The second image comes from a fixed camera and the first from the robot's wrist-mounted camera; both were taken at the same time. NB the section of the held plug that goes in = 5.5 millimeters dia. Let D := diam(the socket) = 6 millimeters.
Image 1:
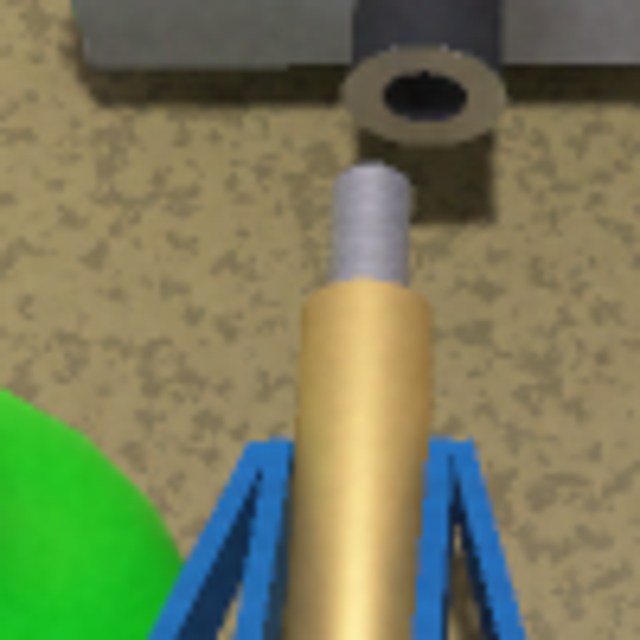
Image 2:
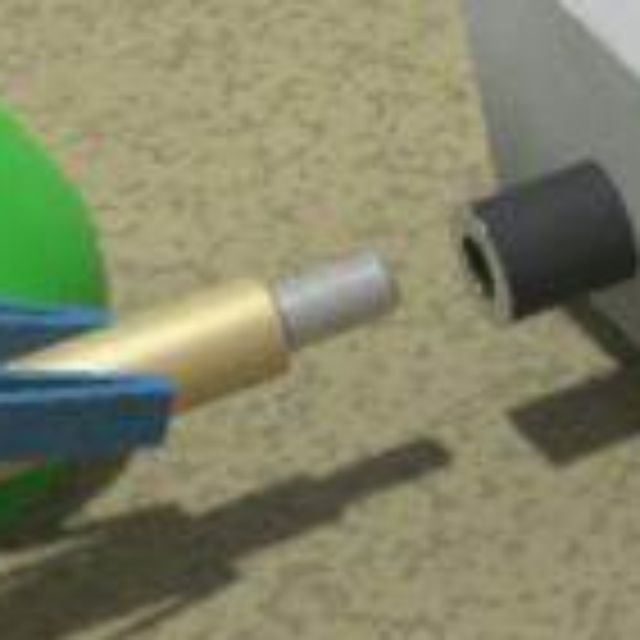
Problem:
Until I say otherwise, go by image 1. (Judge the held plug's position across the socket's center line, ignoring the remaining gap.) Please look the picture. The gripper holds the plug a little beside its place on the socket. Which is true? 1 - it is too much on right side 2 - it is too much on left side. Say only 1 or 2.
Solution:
2

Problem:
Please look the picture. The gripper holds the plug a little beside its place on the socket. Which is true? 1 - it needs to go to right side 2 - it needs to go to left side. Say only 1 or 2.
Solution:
1
